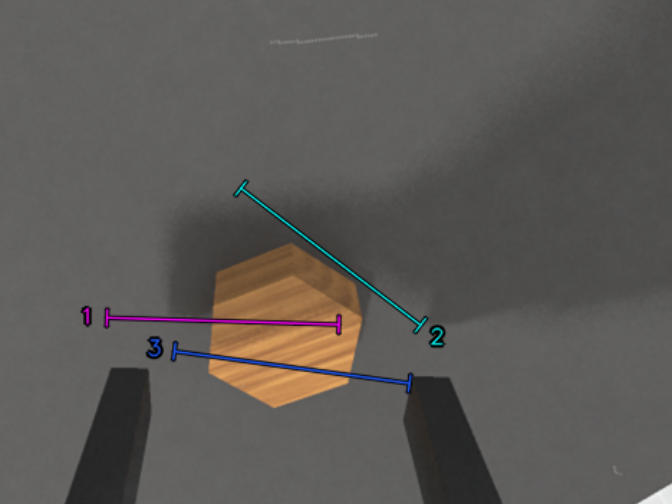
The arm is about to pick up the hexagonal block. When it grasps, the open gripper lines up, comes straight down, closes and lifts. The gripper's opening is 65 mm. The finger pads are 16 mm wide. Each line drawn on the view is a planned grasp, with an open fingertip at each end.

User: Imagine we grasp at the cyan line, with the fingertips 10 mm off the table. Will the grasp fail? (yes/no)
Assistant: yes
